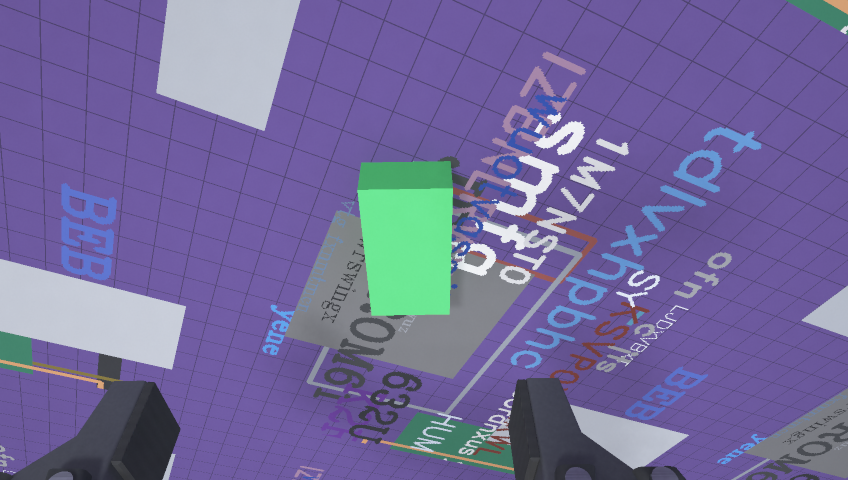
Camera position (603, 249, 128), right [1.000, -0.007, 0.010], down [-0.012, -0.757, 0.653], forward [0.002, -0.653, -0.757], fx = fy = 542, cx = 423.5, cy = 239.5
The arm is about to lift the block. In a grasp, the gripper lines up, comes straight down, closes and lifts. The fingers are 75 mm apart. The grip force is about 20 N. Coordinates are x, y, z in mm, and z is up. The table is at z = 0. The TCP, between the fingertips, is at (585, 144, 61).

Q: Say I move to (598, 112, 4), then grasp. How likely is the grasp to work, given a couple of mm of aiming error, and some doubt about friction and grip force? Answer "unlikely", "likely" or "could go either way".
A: could go either way

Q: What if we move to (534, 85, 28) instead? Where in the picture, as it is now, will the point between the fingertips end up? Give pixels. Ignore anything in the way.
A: (219, 417)

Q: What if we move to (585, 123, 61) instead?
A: (350, 453)

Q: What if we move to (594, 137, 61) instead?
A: (385, 420)

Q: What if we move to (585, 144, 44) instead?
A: (348, 340)
